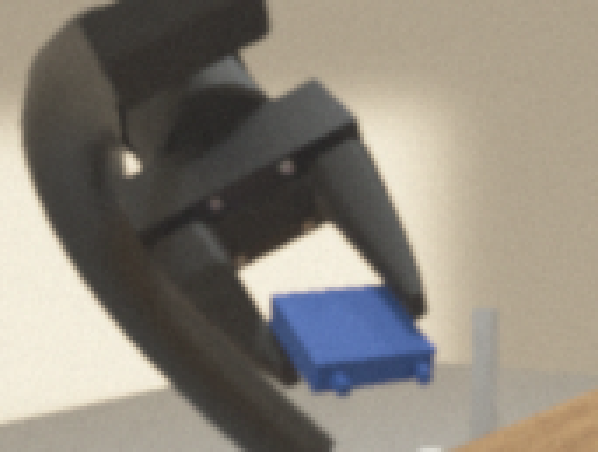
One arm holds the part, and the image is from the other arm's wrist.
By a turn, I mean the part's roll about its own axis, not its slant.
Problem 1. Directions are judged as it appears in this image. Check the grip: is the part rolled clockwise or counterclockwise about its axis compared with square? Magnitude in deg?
24 degrees clockwise

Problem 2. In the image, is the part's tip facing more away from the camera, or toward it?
toward

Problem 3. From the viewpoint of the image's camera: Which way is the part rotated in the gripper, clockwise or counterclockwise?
clockwise

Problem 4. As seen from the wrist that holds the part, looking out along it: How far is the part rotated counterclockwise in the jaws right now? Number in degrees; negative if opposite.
24
